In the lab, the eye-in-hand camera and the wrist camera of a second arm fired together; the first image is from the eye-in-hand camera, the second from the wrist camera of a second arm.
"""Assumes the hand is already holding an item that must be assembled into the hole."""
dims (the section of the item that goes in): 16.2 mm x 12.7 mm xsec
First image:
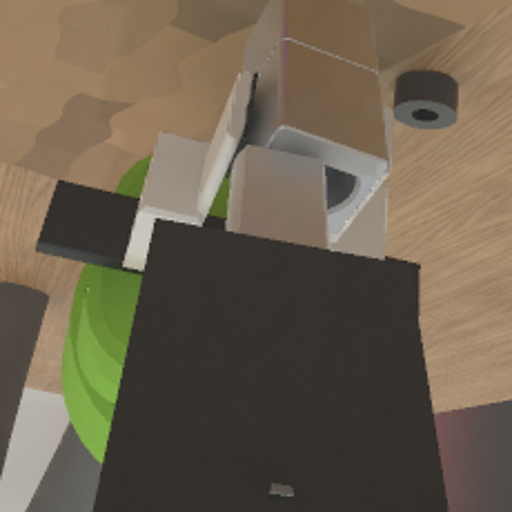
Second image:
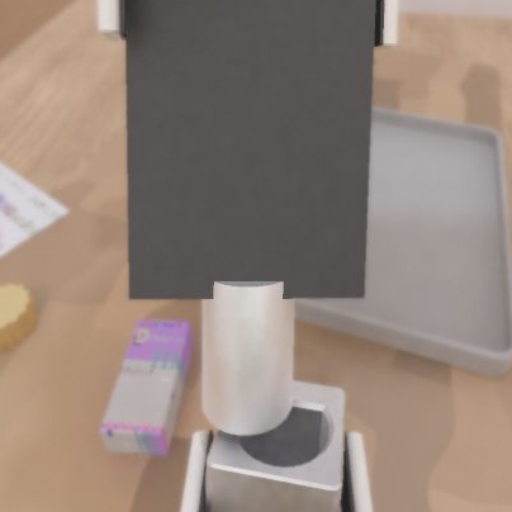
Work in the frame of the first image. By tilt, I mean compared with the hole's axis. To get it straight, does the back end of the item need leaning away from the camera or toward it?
Away from the camera
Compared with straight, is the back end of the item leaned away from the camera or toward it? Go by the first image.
Toward the camera
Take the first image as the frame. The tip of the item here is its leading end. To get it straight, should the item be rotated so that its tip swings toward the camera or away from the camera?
Toward the camera
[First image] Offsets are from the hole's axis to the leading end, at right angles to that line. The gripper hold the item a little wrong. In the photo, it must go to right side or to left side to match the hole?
Right side
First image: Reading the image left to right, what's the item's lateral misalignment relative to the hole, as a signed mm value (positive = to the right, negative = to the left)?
-5 mm
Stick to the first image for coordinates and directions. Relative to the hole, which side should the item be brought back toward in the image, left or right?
Right
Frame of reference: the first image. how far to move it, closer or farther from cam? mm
farther, 4 mm
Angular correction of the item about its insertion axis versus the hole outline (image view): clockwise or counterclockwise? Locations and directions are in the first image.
clockwise
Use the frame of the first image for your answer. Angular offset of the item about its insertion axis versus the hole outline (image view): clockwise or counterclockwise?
counterclockwise
